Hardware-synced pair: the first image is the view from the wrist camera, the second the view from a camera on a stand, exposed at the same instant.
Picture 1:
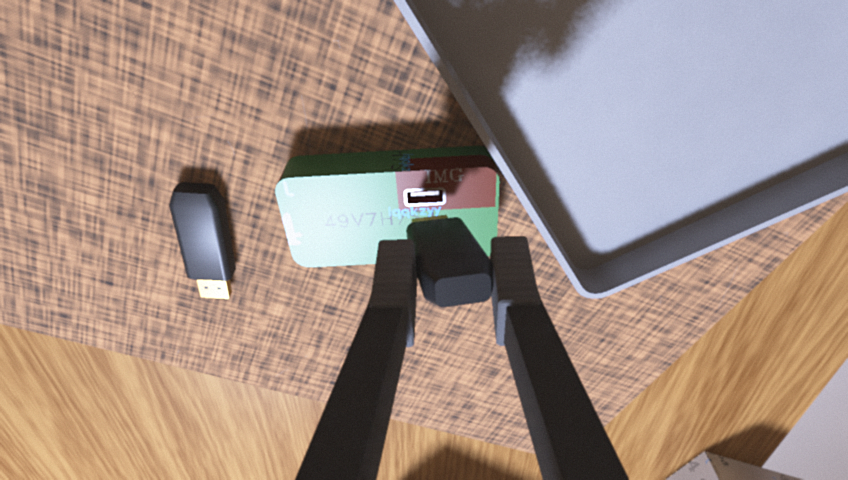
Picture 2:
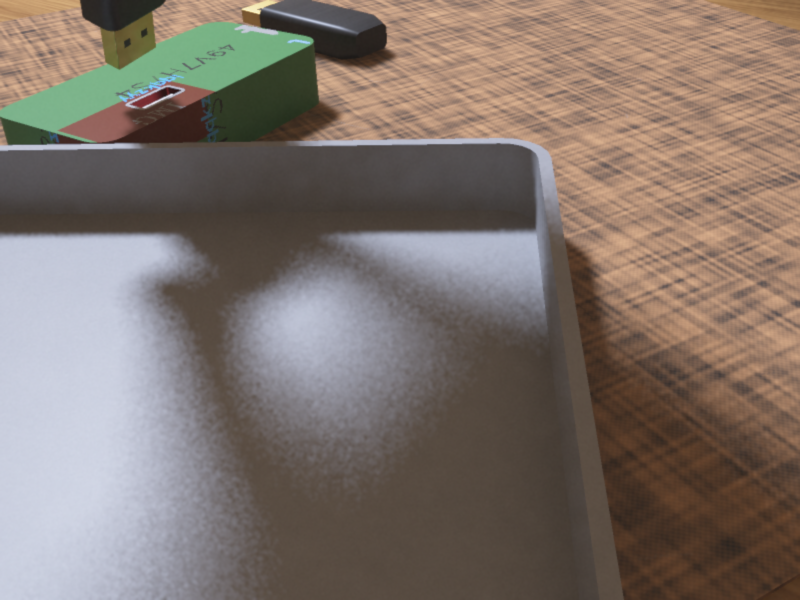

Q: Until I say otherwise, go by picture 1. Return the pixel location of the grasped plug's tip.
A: [429, 222]
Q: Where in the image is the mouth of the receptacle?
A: [424, 197]
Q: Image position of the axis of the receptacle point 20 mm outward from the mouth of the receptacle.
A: [425, 229]
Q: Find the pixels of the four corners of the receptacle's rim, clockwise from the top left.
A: [406, 191], [442, 189], [443, 202], [407, 204]
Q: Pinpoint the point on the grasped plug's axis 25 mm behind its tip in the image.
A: [442, 249]
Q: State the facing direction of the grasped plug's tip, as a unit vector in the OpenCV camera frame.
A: [-0.14, -0.34, 0.93]
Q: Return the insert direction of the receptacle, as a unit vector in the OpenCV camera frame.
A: [-0.01, -0.59, 0.81]
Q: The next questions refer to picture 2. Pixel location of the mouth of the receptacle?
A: [155, 97]
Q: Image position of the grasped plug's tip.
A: [131, 55]
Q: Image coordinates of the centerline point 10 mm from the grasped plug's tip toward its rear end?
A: [126, 17]
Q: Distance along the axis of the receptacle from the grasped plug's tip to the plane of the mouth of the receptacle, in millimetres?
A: 10 mm
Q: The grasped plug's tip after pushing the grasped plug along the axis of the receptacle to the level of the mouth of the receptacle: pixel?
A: [139, 96]
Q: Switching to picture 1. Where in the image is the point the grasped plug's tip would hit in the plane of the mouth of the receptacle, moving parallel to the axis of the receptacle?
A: [428, 207]
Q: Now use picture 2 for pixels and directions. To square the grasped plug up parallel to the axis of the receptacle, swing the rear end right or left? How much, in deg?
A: 3° left
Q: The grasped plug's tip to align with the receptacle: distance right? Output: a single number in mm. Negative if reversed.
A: 4
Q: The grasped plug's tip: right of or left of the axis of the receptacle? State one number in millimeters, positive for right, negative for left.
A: -4
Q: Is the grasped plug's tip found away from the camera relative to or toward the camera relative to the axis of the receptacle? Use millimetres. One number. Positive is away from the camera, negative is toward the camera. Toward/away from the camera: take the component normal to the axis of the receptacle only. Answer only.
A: 2
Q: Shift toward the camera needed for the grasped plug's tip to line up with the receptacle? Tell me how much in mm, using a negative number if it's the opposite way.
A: 2
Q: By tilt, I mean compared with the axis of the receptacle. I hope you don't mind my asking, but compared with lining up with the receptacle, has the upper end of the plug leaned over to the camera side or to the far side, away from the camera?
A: Camera side
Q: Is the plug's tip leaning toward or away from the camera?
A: It's leaning away from the camera.
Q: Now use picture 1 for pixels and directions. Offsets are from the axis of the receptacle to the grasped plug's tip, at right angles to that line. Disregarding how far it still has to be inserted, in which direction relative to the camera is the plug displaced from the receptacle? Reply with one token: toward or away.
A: away
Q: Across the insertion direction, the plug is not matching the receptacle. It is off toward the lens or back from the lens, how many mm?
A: Back from the lens, 4 mm.
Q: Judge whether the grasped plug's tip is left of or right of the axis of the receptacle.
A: Right
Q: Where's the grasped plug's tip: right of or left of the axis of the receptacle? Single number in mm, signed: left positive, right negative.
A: -1
